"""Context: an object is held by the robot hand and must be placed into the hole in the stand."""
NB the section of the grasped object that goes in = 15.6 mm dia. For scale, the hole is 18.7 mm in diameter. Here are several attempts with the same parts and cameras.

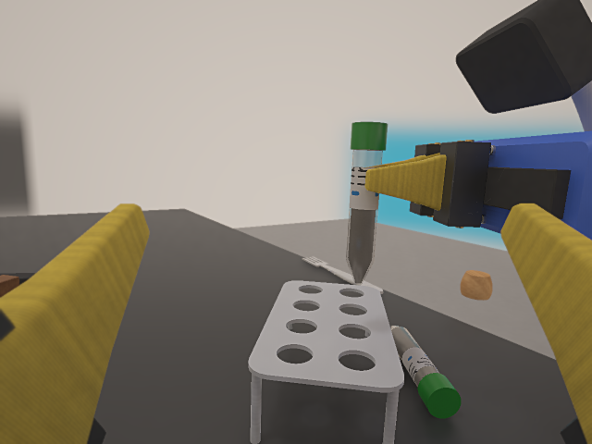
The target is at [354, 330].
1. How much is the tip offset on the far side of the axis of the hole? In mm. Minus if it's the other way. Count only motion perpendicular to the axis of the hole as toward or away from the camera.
0
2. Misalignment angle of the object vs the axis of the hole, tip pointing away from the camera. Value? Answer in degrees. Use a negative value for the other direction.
0
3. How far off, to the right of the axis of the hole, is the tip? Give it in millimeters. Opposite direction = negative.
0
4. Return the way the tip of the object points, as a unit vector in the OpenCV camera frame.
[-0.04, 0.98, 0.17]
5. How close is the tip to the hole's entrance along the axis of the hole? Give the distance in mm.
29 mm

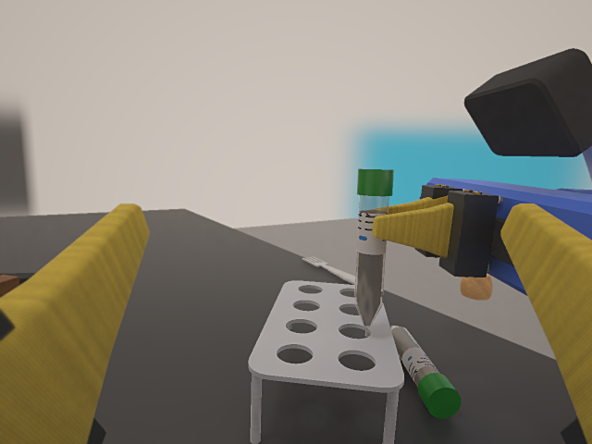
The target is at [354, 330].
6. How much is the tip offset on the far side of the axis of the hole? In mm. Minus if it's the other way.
-3
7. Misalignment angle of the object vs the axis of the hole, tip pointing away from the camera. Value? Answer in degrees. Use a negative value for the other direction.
-1
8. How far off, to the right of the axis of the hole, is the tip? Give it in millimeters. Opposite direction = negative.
7
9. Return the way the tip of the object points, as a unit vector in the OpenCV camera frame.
[-0.02, 0.99, 0.15]
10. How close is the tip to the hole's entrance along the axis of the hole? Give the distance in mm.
5 mm

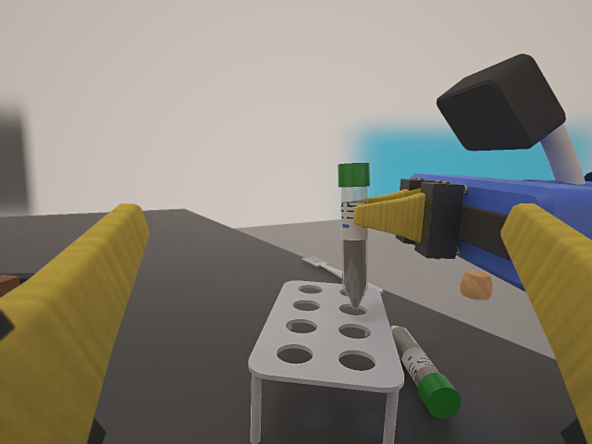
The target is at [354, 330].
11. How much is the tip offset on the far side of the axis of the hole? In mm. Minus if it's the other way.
15
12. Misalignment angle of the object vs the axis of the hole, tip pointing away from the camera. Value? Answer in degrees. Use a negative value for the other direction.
-3
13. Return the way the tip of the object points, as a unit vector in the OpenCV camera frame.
[0.03, 0.99, 0.11]
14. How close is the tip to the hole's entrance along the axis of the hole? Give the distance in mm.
8 mm

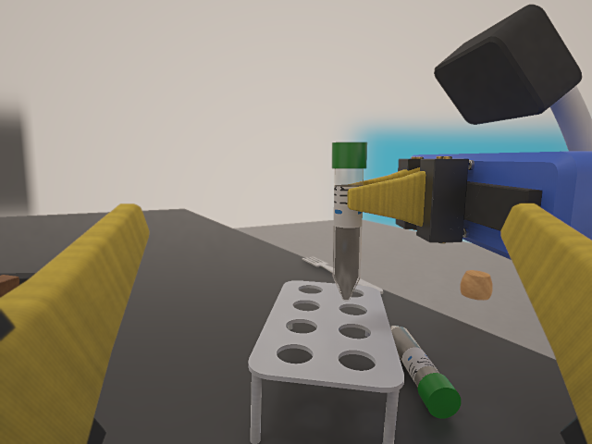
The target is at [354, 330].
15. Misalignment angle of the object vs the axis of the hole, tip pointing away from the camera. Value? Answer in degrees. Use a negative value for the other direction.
1
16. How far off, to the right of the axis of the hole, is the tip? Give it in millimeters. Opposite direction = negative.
-6
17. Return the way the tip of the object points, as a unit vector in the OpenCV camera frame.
[0.00, 0.98, 0.18]
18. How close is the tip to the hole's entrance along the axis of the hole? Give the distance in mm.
19 mm

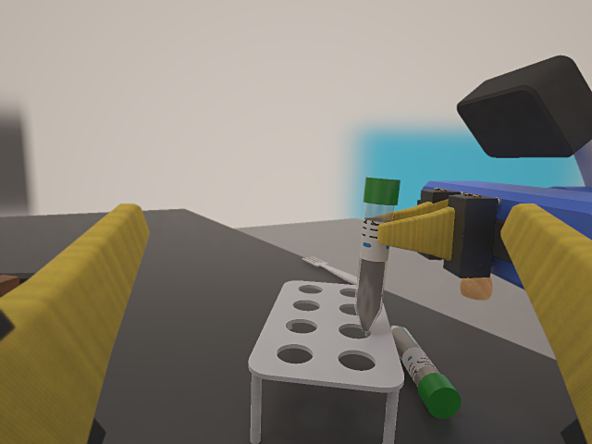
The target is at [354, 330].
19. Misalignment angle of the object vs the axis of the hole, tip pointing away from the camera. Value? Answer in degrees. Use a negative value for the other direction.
-2
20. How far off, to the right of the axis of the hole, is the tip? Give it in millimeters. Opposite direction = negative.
6
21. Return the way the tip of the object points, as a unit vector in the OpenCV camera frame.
[-0.08, 0.99, 0.15]
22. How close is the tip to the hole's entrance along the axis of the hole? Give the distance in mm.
0 mm

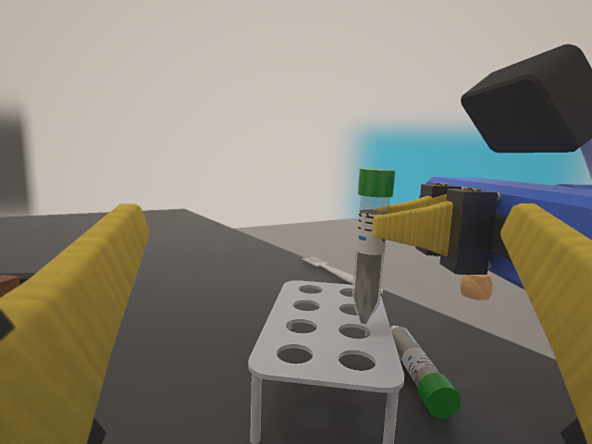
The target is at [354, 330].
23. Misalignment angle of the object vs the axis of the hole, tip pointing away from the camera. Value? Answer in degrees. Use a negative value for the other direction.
2
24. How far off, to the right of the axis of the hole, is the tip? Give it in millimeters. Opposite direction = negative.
5
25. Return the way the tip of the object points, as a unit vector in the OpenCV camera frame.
[-0.04, 0.98, 0.20]
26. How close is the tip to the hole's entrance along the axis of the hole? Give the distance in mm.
5 mm

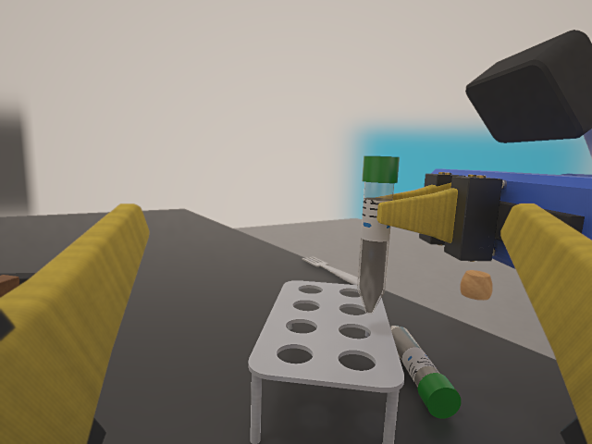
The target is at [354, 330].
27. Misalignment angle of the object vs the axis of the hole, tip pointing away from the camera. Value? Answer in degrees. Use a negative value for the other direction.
0
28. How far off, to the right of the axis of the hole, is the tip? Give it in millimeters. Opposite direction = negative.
7
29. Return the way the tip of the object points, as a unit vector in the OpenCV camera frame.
[-0.04, 0.98, 0.17]
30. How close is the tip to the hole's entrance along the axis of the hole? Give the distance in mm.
12 mm

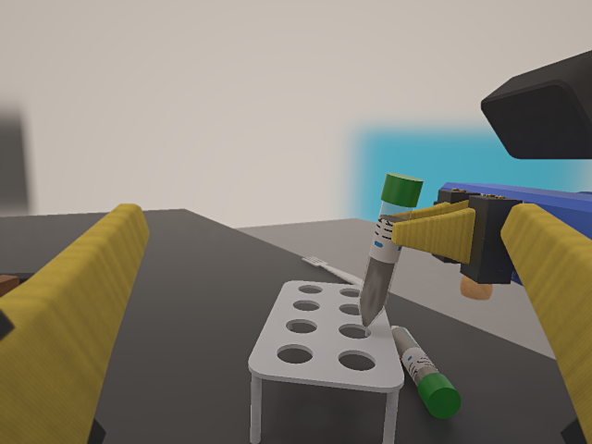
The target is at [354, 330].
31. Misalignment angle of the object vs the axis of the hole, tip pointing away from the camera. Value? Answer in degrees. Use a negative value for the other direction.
5
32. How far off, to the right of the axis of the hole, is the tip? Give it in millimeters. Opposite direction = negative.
6
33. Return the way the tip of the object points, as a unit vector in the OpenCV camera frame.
[-0.18, 0.94, 0.28]
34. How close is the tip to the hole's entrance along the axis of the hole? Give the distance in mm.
3 mm
